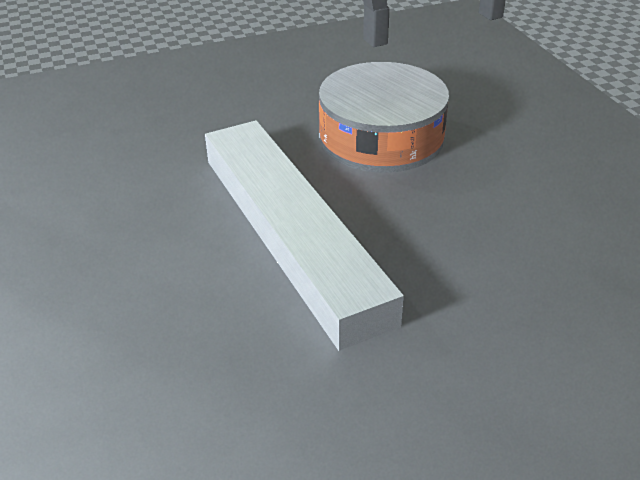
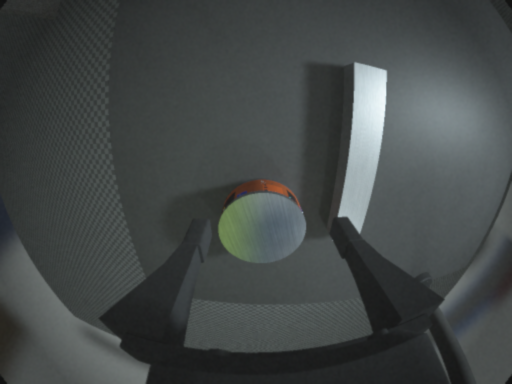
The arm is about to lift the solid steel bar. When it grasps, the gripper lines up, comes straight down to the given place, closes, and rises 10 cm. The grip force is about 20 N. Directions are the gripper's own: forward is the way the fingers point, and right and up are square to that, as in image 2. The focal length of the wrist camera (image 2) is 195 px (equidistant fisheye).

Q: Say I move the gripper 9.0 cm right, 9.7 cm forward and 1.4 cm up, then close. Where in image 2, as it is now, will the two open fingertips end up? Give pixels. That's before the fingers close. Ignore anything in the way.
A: [322, 155] and [375, 159]

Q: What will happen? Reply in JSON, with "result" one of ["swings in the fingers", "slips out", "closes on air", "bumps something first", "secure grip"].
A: {"result": "secure grip"}
